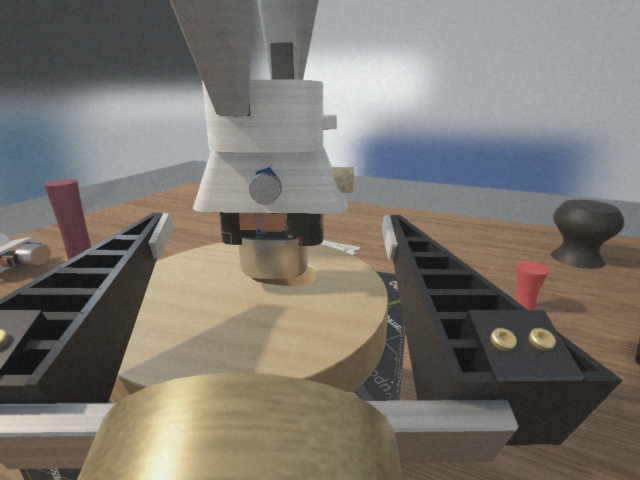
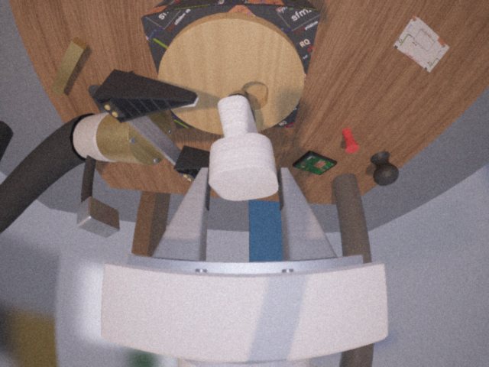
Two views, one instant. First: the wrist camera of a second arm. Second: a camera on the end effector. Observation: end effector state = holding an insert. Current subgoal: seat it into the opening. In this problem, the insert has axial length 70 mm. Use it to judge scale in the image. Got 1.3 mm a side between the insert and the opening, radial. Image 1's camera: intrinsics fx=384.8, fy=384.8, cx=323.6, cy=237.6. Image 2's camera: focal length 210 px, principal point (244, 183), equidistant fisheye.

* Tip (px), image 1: (274, 269)
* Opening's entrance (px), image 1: (283, 272)
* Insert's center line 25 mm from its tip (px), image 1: (271, 209)
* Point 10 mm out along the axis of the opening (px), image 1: (282, 251)
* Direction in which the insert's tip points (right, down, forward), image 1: [0.00, 0.94, 0.33]
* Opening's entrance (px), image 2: (254, 96)
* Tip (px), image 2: (240, 102)
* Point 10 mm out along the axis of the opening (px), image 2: (254, 105)
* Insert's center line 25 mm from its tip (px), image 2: (242, 126)
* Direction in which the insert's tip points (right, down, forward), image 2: [-0.04, -0.89, 0.46]
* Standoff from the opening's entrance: 6.9 mm
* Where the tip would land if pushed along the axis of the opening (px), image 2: (240, 97)
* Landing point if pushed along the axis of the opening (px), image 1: (275, 284)

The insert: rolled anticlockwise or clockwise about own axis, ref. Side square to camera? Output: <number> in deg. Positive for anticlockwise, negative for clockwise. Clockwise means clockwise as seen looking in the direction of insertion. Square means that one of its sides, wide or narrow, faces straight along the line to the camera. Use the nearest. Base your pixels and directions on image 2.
13

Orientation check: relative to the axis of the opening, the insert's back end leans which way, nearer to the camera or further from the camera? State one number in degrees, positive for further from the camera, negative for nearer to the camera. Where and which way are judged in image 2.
0

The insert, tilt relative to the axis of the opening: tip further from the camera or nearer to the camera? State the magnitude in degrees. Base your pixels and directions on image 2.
0 deg

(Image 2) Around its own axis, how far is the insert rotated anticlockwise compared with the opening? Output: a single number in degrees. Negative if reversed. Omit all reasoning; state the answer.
14

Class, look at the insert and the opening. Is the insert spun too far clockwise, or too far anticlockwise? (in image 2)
anticlockwise

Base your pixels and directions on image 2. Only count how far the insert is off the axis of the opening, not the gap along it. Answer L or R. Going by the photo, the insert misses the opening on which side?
L

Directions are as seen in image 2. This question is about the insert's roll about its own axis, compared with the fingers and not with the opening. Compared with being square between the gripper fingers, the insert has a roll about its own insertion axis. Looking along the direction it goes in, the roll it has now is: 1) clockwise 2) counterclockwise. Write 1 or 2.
2

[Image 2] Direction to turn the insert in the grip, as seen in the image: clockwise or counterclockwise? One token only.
clockwise
